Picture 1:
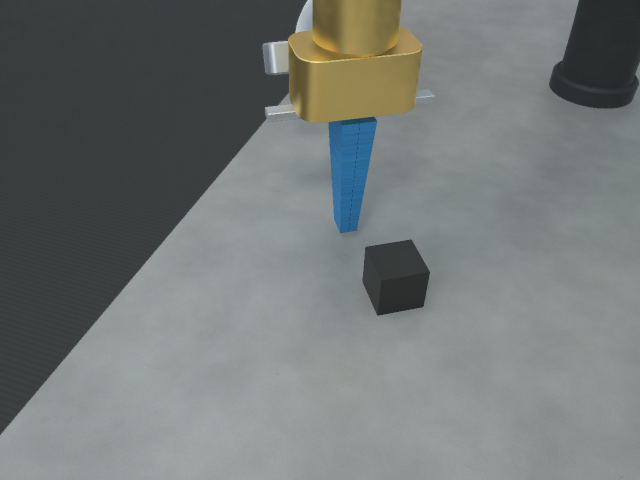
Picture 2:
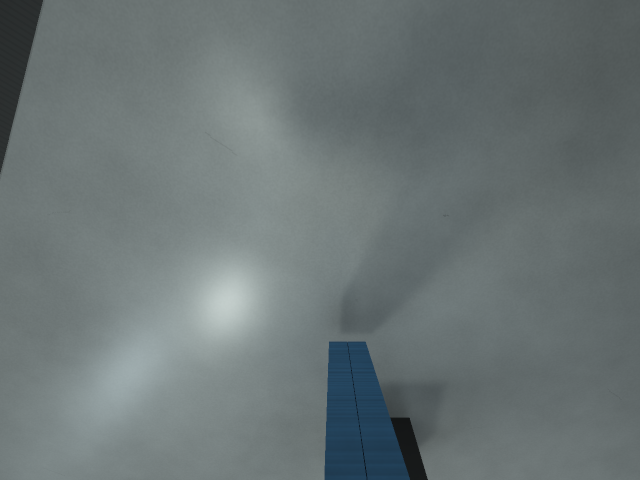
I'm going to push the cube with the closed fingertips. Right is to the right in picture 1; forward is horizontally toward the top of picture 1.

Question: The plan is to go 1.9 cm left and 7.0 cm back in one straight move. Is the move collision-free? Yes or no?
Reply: Yes
